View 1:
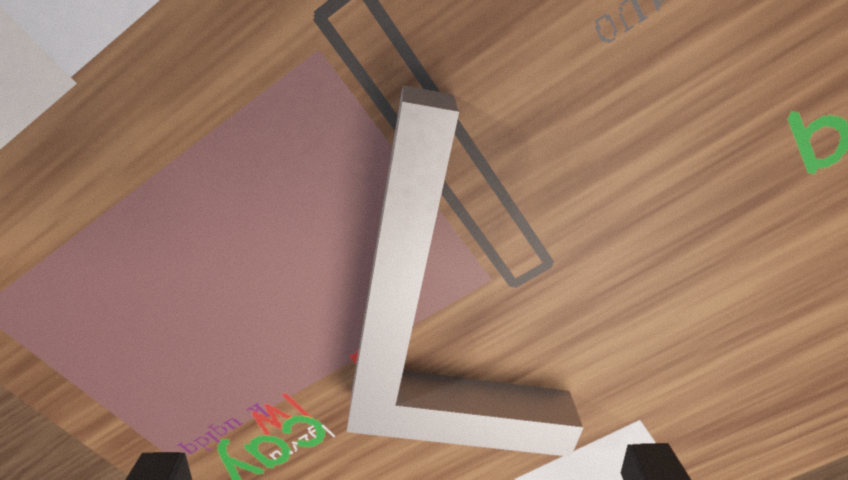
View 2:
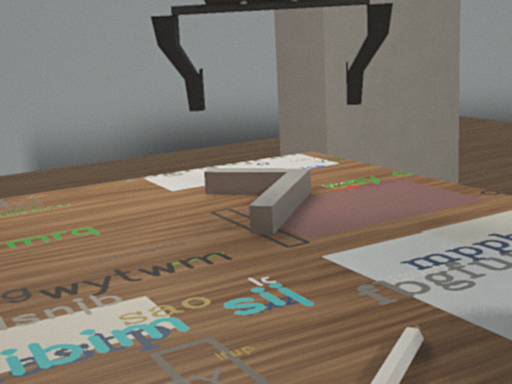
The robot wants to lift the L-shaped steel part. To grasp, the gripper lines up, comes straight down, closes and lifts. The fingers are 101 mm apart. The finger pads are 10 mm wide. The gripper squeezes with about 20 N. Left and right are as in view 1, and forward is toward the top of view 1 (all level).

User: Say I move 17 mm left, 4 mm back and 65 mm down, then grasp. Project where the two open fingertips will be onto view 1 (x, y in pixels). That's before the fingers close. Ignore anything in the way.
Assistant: (206, 316) and (507, 312)

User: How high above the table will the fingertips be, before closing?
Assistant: 8 mm

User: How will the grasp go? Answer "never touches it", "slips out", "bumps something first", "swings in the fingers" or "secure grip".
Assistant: secure grip

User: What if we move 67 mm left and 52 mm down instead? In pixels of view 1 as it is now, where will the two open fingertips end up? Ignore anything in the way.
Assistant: (25, 333) and (354, 329)

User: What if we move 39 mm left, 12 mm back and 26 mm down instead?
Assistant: (87, 424) and (449, 417)
